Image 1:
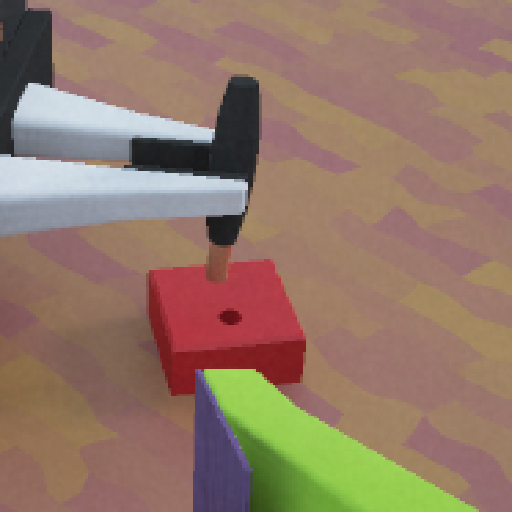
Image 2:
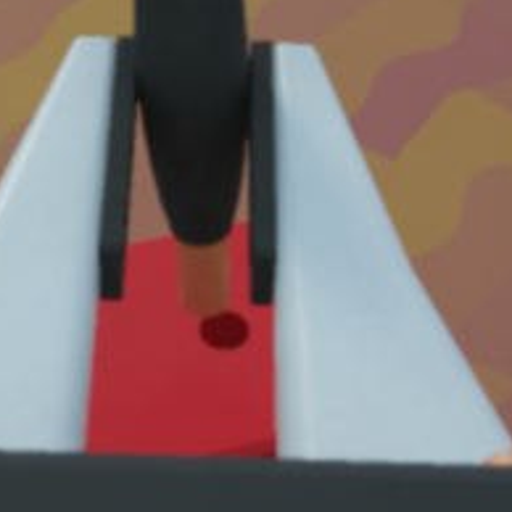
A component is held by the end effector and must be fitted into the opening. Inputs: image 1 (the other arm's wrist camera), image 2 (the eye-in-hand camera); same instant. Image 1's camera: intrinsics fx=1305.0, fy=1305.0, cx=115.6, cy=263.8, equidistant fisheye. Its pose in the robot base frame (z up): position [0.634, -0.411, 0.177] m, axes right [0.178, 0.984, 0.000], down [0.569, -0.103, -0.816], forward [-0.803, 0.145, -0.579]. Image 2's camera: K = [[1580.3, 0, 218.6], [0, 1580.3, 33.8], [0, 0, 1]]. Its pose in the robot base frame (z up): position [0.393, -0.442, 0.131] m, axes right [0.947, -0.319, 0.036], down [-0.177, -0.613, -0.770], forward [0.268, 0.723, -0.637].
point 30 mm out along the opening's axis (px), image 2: (238, 97)
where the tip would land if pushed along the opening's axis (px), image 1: (214, 309)
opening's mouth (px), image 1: (230, 317)
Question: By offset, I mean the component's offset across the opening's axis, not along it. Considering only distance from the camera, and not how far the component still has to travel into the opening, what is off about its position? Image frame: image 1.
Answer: It is too far from the camera
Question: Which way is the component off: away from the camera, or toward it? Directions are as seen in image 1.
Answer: away
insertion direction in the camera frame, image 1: [0.00, 0.82, 0.58]
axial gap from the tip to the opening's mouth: 8.3 mm
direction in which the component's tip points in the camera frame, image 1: [-0.08, 0.85, 0.53]
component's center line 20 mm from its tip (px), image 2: (195, 128)
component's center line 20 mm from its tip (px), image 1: (228, 191)
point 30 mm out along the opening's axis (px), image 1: (238, 194)
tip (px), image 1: (216, 277)
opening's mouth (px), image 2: (224, 330)
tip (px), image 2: (205, 299)
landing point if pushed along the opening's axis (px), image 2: (202, 358)
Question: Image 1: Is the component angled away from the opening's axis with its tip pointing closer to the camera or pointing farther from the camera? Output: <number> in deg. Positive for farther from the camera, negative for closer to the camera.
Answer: -4
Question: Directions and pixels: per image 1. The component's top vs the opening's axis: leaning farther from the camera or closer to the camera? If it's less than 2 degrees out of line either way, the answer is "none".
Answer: farther
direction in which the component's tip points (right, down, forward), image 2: [0.04, 0.81, 0.58]
